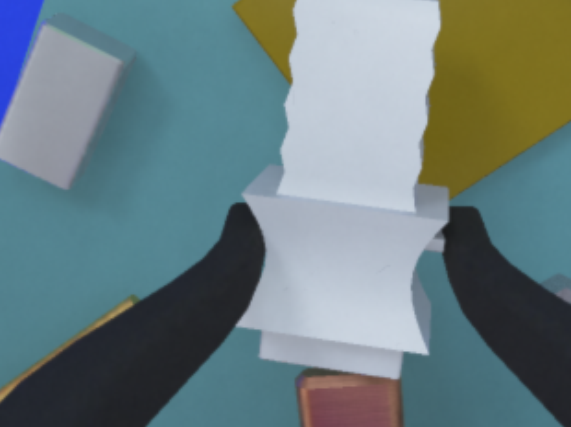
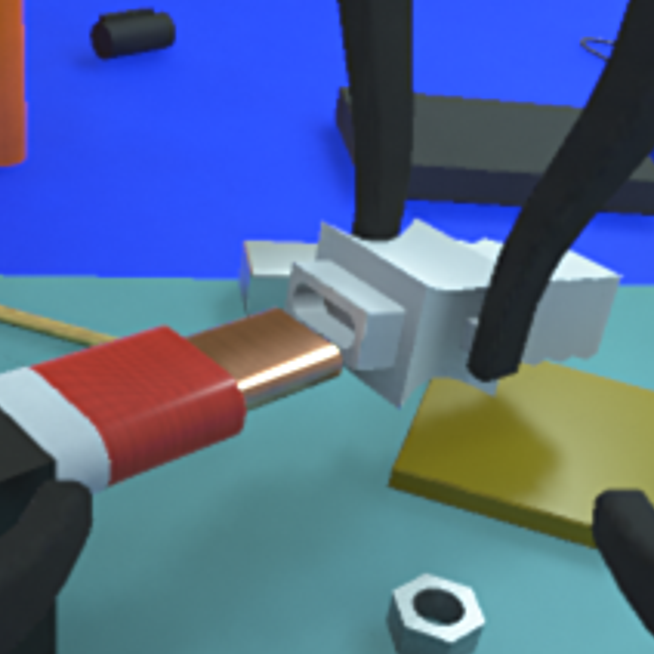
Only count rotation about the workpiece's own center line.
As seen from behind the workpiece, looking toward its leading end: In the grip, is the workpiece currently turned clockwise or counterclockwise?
clockwise
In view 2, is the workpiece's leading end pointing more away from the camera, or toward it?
toward
